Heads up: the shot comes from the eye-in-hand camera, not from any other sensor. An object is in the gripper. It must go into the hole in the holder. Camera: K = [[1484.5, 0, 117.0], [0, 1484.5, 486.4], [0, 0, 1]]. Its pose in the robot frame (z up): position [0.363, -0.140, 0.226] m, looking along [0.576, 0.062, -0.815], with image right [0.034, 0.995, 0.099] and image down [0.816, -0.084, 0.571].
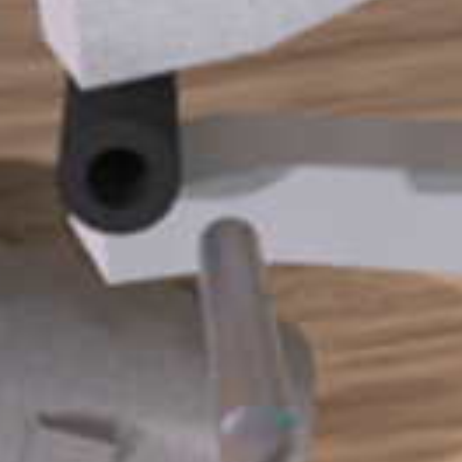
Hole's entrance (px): (118, 178)
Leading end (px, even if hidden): (228, 244)
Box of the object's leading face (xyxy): [203, 220, 253, 267]
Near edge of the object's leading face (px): (228, 220)
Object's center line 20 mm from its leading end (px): (243, 344)
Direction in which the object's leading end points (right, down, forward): [0.00, -0.53, 0.85]
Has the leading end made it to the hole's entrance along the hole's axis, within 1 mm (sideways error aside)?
No
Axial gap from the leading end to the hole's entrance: 5.7 mm
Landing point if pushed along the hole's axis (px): (225, 215)
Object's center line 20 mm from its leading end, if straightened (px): (239, 360)
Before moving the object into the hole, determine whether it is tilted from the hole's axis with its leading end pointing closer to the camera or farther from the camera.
Farther
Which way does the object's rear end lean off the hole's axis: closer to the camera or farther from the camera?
Closer
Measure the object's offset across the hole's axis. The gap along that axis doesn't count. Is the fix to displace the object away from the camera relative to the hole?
No
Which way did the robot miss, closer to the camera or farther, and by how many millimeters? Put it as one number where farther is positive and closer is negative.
+4.2 mm
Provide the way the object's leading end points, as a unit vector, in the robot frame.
[0.05, 0.10, -0.99]
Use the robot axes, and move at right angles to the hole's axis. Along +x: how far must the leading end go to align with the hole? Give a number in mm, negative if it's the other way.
-4.0
